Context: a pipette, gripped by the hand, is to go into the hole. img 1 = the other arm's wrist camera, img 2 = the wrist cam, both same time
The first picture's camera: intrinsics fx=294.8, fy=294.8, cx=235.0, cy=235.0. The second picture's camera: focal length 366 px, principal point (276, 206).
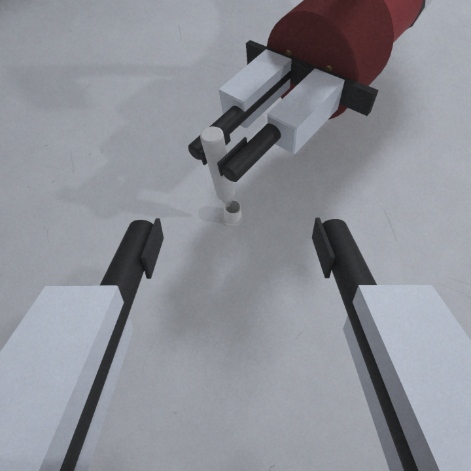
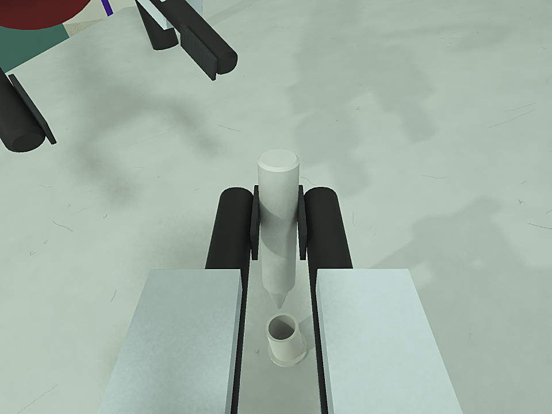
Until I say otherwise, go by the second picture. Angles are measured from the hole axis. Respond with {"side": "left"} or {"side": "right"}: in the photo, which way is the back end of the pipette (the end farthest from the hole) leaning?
{"side": "right"}
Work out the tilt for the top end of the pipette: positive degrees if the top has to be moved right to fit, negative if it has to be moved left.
-9°
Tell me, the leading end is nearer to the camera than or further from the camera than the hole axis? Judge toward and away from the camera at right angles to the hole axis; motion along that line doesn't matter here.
Further
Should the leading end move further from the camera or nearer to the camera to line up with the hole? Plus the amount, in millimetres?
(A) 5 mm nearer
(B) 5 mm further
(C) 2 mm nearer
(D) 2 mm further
A
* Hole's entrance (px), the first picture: (232, 206)
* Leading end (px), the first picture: (228, 205)
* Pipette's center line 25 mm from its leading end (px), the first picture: (224, 187)
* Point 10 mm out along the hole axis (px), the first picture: (233, 200)
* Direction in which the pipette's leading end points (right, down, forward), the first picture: [0.11, 0.45, 0.88]
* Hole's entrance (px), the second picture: (281, 327)
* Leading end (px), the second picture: (278, 306)
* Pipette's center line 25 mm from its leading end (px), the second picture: (278, 269)
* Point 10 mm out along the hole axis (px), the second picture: (278, 314)
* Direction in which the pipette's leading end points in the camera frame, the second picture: [0.01, 0.79, 0.61]
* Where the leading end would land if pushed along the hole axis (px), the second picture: (281, 317)
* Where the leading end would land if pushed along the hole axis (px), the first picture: (228, 210)
